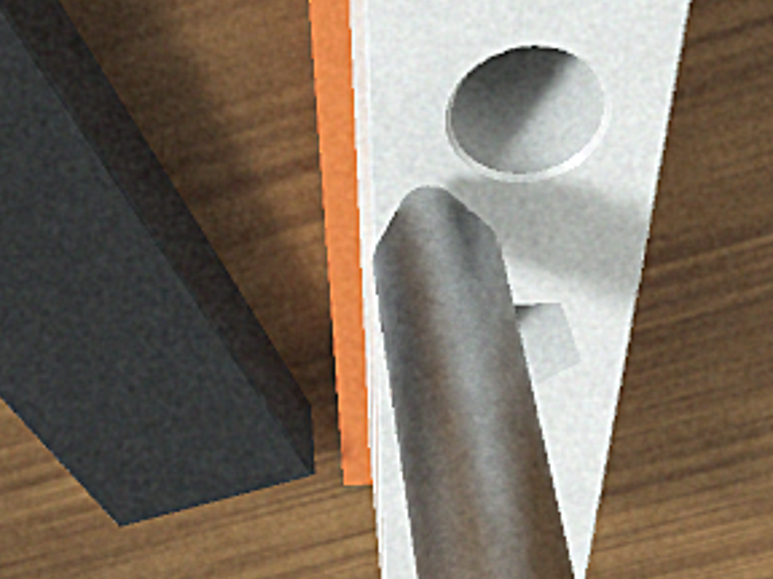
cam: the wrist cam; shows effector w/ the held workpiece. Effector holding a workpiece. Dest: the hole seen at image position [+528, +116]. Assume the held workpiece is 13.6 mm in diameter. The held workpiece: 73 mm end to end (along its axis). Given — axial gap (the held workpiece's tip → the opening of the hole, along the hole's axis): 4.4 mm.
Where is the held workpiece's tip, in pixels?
(427, 208)
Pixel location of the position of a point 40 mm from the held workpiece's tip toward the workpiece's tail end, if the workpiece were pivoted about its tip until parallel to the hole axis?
(469, 507)
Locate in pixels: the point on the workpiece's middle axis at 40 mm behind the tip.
(481, 498)
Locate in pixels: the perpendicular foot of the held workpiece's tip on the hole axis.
(534, 144)
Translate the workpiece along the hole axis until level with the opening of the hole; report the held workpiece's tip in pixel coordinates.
(424, 181)
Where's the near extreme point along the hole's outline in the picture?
(520, 51)
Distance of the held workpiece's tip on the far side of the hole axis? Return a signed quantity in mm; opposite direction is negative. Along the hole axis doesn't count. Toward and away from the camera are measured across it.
6
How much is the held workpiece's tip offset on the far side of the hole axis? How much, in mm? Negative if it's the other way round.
6
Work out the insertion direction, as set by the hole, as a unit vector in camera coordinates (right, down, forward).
[-0.13, -0.82, 0.55]
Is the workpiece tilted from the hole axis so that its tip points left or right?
Left
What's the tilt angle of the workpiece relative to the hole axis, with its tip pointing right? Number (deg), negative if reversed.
-2
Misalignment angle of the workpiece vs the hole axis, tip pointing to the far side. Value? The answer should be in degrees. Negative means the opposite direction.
1
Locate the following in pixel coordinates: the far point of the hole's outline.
(536, 176)
